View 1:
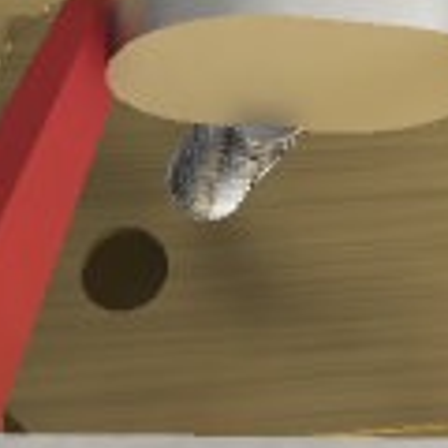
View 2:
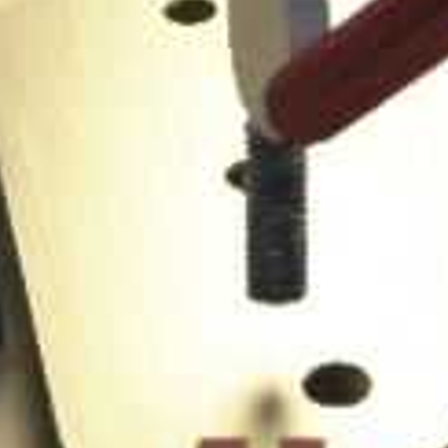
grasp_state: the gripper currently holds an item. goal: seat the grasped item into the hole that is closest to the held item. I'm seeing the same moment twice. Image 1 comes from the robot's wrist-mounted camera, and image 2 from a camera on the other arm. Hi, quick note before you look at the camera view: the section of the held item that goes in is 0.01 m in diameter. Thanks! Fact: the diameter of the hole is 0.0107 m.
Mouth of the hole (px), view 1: (124, 268)
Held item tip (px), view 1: (204, 180)
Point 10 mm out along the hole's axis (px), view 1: (113, 236)
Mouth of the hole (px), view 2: (337, 384)
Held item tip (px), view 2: (276, 296)
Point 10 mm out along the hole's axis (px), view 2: (337, 332)
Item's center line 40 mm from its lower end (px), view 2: (276, 26)
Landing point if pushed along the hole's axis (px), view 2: (277, 345)
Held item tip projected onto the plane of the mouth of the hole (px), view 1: (210, 212)
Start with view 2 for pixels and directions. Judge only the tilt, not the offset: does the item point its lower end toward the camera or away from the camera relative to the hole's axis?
Toward
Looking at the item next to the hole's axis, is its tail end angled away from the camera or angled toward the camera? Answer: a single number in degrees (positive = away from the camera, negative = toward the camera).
20
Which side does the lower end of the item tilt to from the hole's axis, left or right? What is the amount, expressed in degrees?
Left, 1°
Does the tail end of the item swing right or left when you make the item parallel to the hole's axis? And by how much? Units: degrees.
Left, 1°
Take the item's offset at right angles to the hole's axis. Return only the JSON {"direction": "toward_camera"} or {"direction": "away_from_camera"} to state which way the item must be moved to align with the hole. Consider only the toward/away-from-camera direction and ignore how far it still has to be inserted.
{"direction": "toward_camera"}
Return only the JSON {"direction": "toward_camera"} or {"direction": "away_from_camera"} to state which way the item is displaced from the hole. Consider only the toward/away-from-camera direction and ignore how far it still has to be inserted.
{"direction": "away_from_camera"}
